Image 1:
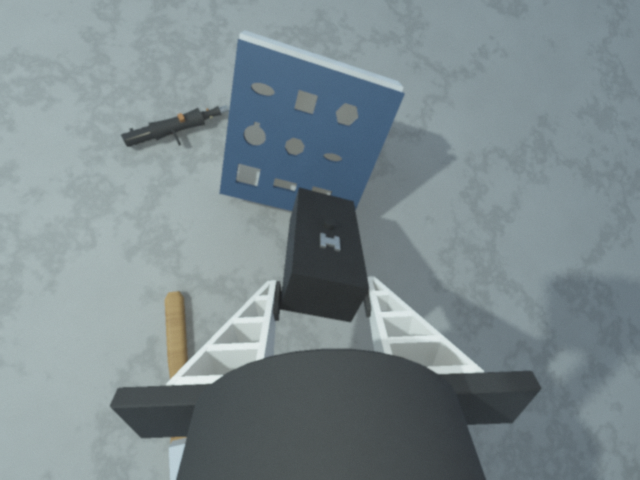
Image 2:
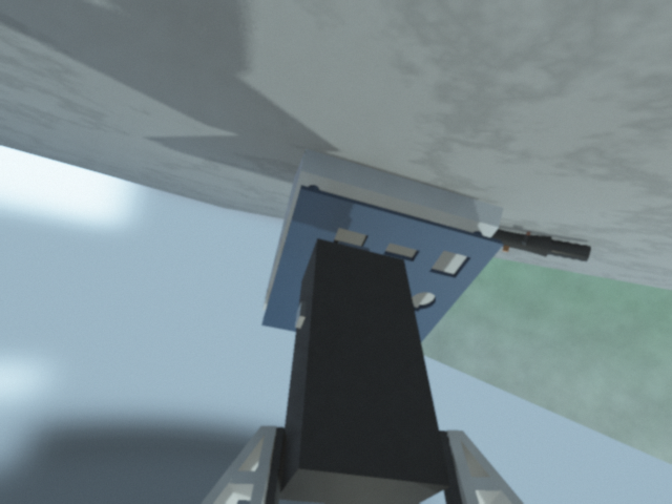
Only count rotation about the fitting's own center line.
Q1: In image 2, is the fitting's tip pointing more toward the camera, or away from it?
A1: Away
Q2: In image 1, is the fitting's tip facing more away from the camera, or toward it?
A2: Away
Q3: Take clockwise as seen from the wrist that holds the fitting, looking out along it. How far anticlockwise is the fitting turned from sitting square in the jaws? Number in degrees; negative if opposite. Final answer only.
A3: -18
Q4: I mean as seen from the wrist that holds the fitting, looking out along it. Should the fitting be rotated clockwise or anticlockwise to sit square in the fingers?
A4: Anticlockwise
